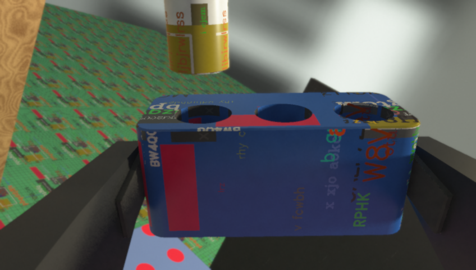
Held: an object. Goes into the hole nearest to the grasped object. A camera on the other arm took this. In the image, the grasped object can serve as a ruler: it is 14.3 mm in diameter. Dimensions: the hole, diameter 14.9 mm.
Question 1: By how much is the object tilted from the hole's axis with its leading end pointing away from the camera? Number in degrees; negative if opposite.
0

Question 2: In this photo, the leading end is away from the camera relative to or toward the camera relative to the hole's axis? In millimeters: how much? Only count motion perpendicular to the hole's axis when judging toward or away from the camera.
toward, 1.0 mm

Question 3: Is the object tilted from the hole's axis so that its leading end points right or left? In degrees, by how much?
0°

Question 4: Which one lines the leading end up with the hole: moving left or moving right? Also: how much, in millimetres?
right, 0.3 mm

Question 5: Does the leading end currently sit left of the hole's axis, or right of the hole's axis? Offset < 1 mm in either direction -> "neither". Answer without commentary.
neither
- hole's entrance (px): (203, 113)
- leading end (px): (199, 68)
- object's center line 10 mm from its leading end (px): (197, 25)
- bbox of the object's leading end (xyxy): [169, 63, 228, 75]
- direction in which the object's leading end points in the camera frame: [0.01, 0.92, 0.38]
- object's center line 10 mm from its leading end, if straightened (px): (197, 25)
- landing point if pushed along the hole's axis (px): (202, 114)
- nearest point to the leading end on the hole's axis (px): (200, 67)
